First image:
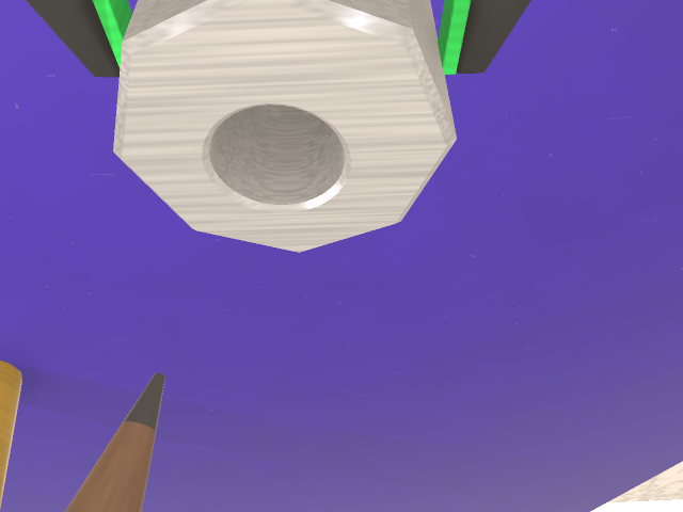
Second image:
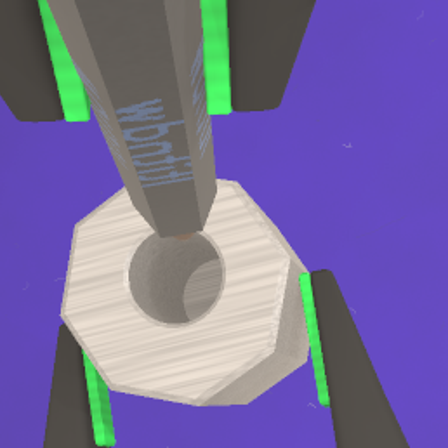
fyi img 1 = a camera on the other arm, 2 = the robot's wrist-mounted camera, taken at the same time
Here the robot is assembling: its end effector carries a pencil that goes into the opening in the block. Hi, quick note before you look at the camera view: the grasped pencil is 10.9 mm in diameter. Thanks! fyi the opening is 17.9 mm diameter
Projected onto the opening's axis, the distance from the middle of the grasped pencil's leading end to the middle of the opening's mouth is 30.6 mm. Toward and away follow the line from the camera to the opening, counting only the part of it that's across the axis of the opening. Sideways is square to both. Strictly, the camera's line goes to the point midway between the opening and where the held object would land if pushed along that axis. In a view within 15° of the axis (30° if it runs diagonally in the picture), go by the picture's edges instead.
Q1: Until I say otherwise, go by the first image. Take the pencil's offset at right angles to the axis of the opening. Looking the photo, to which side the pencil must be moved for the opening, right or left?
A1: Right
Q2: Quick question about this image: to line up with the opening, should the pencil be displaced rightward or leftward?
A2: It should be displaced rightward.
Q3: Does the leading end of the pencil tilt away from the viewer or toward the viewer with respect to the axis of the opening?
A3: Toward
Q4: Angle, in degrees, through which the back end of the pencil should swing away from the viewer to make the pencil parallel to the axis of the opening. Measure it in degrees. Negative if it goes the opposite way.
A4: -4.4
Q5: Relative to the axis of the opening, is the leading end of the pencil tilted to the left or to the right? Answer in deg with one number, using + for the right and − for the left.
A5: +10.6
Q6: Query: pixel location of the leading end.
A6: [160, 375]
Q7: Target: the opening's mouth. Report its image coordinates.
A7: [277, 163]
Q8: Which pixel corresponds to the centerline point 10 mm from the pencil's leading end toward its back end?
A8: [120, 476]
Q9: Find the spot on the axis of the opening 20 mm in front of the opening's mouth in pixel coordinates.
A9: [267, 288]
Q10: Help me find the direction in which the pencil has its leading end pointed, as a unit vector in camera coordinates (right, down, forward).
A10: [0.19, -0.80, 0.57]
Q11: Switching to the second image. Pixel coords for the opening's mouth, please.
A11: [173, 275]
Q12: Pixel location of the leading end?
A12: [185, 238]
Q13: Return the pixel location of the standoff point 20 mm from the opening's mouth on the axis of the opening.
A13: [142, 259]
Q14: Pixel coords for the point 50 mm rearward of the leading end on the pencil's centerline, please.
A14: [156, 122]
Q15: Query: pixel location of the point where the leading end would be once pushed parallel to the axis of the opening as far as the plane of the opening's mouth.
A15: [226, 265]
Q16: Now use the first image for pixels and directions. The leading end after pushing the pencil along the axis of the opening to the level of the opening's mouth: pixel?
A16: [201, 162]
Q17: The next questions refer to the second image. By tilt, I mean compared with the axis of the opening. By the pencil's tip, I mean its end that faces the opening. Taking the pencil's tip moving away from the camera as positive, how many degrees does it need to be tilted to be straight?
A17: -7.6°
